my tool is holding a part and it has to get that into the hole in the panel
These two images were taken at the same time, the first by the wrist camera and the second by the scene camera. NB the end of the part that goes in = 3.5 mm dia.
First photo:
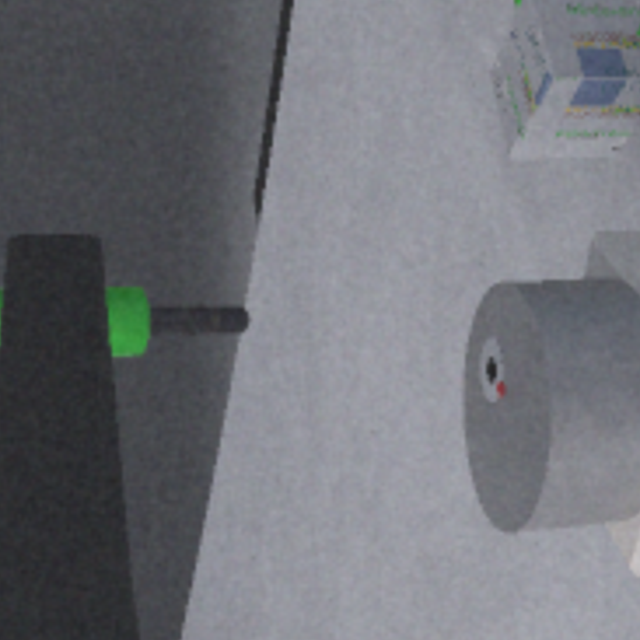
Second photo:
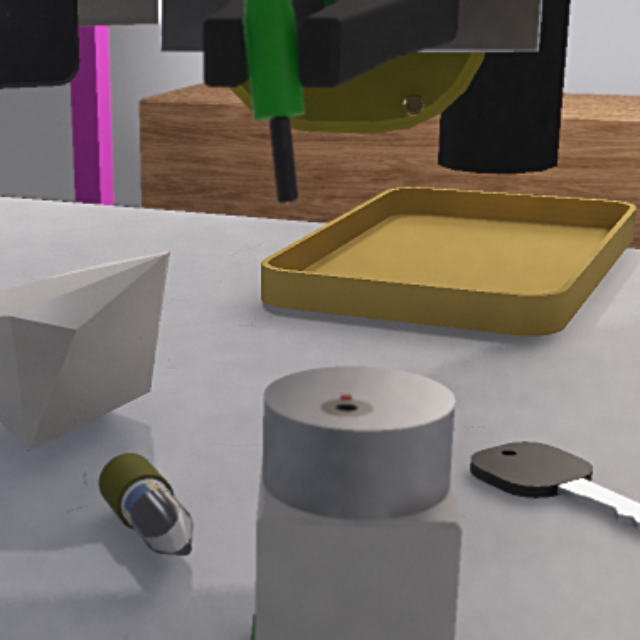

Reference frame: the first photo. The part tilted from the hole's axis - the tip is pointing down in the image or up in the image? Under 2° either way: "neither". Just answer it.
neither

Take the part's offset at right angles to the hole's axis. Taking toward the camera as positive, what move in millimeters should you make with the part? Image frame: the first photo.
-7.8 mm

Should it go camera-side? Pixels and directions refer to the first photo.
No.

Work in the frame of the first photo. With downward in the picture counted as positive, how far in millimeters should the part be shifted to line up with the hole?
+7.6 mm

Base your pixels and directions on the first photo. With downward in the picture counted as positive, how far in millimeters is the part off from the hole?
-7.6 mm

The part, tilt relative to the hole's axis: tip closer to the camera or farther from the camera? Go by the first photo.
Farther

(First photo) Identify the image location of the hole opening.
[491, 369]

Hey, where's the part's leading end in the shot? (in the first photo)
[245, 319]

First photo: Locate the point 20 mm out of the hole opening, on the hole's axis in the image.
[349, 376]

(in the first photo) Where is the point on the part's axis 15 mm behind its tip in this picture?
[130, 321]

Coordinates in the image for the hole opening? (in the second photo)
[346, 407]

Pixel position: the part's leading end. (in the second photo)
[288, 202]

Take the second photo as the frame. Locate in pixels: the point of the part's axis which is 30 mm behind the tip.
[268, 17]

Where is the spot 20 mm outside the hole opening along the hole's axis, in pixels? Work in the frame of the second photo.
[350, 295]

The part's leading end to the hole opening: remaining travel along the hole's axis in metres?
0.0351 m

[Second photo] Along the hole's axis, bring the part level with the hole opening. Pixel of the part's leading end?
[285, 401]

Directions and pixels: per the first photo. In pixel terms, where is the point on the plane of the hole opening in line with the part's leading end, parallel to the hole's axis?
[510, 311]

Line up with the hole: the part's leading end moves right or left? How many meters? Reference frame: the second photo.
Right, 0.0106 m

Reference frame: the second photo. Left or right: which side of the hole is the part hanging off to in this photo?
left

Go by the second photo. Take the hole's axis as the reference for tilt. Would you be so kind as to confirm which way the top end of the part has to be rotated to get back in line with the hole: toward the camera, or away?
Toward

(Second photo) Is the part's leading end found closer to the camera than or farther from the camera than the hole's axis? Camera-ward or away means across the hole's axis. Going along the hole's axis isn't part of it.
Farther

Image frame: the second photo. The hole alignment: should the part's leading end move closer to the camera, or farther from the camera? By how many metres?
Closer, 0.0025 m
